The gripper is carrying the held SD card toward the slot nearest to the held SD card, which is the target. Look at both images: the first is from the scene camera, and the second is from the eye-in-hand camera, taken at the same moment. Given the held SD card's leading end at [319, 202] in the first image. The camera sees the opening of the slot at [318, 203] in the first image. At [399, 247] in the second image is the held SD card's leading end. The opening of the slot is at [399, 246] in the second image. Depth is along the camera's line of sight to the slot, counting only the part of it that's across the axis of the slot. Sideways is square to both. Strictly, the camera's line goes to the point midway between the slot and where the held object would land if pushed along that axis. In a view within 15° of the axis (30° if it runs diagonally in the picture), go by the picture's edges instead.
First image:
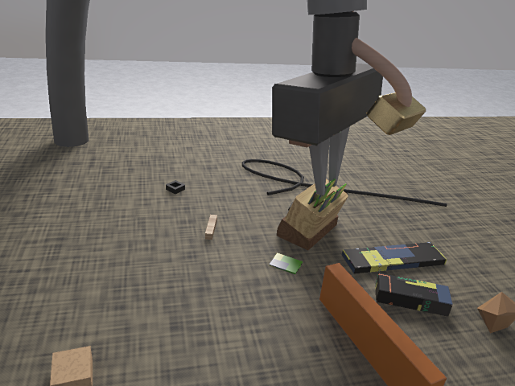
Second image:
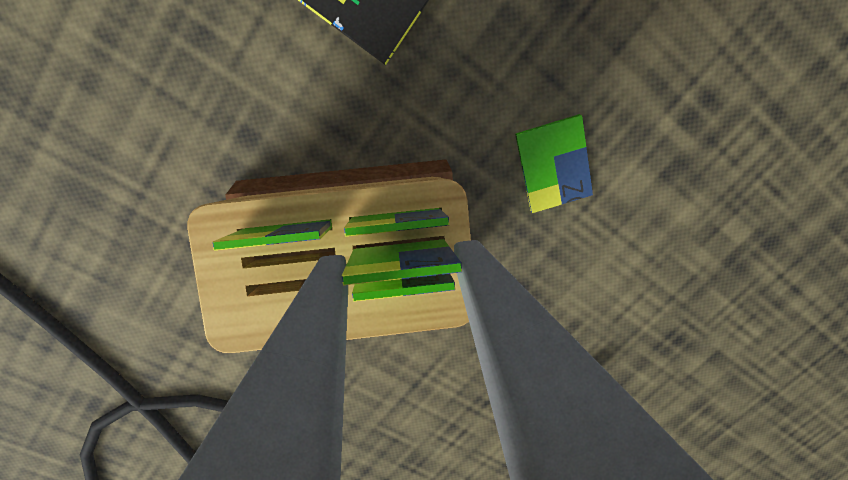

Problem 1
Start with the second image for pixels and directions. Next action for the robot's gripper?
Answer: It's lined up and straight, so slide it straight in.
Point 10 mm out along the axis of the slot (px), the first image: [322, 197]
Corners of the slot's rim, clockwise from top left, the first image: [312, 207], [322, 199], [324, 200], [314, 208]
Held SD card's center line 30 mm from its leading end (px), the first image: [329, 183]
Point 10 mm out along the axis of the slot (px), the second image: [399, 252]
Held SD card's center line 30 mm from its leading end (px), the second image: [402, 271]
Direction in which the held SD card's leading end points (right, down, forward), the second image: [-0.05, -0.13, 0.99]
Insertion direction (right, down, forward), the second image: [-0.05, -0.13, 0.99]
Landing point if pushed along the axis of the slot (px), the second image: [399, 246]
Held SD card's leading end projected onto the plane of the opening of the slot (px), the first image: [318, 203]
